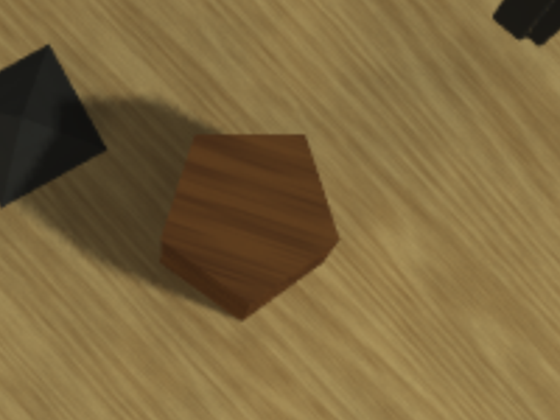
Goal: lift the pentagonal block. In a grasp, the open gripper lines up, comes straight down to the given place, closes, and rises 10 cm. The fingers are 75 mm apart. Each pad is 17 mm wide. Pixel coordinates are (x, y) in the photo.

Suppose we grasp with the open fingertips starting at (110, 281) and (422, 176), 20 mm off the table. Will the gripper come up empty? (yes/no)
no
